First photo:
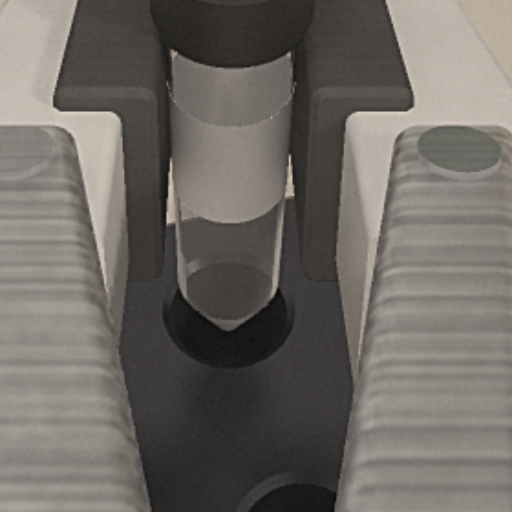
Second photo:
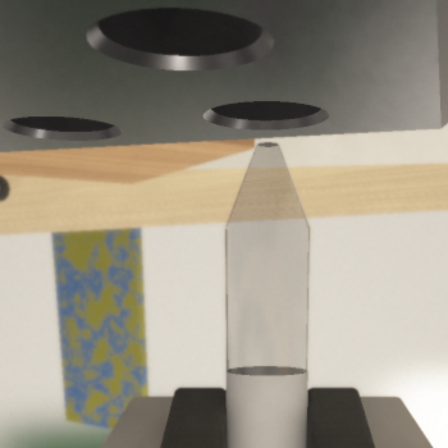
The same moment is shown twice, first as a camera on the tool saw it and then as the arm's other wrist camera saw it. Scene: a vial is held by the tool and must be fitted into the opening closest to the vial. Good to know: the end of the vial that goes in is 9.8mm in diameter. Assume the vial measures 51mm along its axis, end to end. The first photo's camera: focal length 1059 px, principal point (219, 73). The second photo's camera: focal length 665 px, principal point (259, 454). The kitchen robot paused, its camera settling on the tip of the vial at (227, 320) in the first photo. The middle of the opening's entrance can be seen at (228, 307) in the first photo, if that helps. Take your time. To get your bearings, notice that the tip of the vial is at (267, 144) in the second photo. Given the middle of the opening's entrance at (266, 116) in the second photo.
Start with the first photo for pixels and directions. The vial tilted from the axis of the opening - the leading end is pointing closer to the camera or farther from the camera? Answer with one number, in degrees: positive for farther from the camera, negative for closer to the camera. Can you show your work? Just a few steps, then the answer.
If it were straight, the vial would be seen about 30° from end-on
It's seen about 29° from end-on
Its rear end leans 30 - 29 = 1° closer to the camera, so its leading end points farther from the camera
Final answer: 1
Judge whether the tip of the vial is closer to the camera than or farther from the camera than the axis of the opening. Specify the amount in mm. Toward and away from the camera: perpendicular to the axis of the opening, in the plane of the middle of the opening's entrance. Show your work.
The first photo: leading end at (227, 320), opening at (228, 307)
The second photo: leading end at (267, 144), opening at (266, 116)
Let g be the gap along the axis, d the offset away from the first photo's camera, and s the offset to the right in the first photo
s ≈ -0.1 mm
In the first photo it looks -1.3 mm out along the axis: 0.51 g + 0.86 d = -1.3
In the second photo it looks 2.7 mm out along the axis: 0.98 g + 0.2 d - 0.01 s = 2.7
Solving: g = 3.5 mm, d = -3.6 mm
Final answer: closer, 3.6 mm
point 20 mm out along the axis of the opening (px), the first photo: (230, 195)
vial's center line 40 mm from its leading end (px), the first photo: (231, 56)
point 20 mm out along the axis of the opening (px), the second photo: (265, 296)
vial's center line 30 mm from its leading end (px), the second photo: (266, 411)
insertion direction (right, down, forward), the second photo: [0.00, -0.97, -0.26]
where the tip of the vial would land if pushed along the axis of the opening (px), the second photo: (268, 109)
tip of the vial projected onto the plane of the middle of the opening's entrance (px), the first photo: (227, 337)
